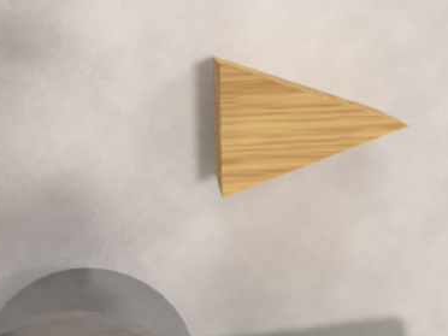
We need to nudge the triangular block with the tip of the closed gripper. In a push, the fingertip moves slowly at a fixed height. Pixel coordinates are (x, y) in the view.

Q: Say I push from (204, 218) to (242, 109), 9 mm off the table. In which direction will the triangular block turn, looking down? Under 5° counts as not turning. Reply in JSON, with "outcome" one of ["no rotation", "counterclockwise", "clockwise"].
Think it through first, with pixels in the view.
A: In the view, it goes mostly up.
The center of mass is at (275, 121). Projected to the push's height, it's at (271, 116).
The push's line passes left of the center of mass.
Pushing up, left of the center of mass, turns it clockwise.
Answer: {"outcome": "clockwise"}
